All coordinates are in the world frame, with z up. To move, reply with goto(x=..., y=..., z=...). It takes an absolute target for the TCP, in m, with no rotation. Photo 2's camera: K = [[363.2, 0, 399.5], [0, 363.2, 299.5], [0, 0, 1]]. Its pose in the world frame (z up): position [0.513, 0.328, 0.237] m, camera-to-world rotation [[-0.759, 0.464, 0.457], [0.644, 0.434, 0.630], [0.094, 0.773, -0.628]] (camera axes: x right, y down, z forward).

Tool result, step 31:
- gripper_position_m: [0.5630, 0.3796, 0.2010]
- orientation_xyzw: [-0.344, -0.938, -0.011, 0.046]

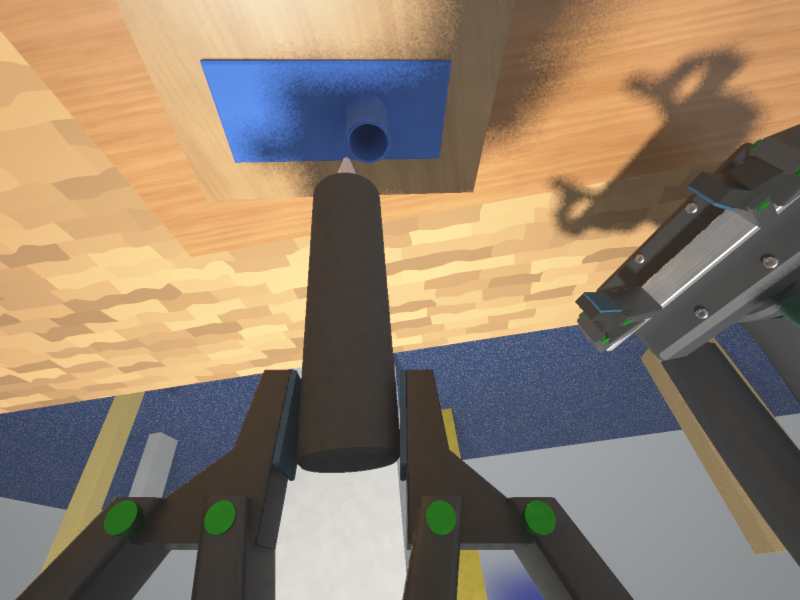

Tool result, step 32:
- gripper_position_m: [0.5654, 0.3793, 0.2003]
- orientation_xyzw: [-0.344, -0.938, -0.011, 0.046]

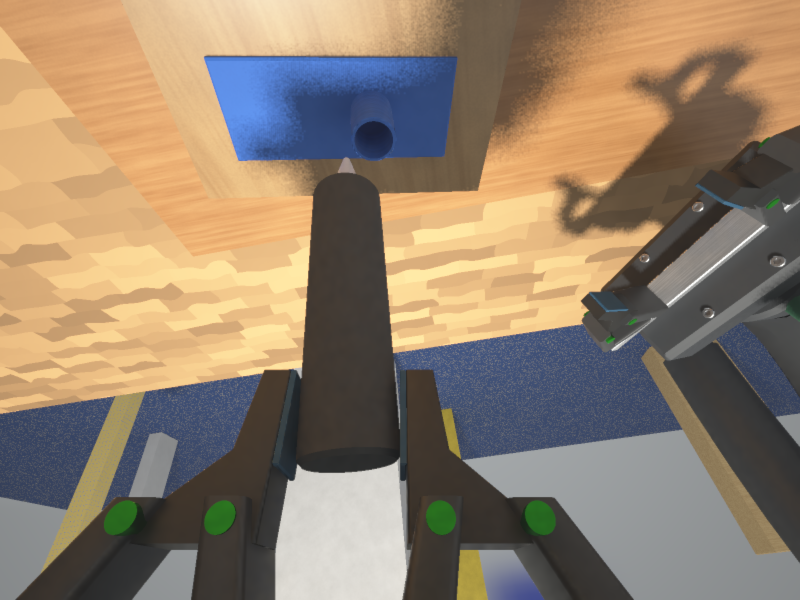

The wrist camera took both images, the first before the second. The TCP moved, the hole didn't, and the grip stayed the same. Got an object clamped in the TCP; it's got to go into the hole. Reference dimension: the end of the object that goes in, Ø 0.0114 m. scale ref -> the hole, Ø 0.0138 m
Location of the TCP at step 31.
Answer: [0.5630, 0.3796, 0.2010]

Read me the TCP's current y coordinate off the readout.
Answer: 0.3793
